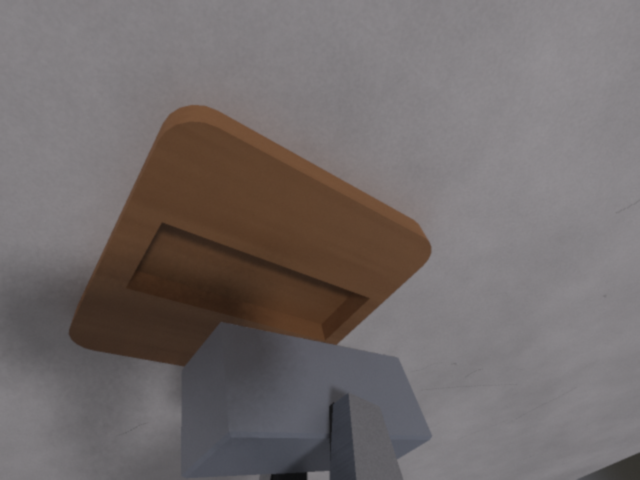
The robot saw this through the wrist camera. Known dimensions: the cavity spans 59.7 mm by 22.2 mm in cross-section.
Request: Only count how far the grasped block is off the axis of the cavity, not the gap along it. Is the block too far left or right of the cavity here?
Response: right
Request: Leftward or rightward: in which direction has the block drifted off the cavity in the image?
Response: Rightward
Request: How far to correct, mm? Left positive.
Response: 8.4 mm
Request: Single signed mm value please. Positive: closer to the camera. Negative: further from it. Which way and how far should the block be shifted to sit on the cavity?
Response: 14.1
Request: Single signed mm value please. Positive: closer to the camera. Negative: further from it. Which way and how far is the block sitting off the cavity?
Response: -14.1
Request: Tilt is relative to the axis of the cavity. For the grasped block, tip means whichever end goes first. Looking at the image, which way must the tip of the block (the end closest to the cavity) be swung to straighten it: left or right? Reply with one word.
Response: right
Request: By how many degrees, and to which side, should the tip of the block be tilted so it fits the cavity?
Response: 3° to the right
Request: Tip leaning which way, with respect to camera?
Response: Toward the camera.
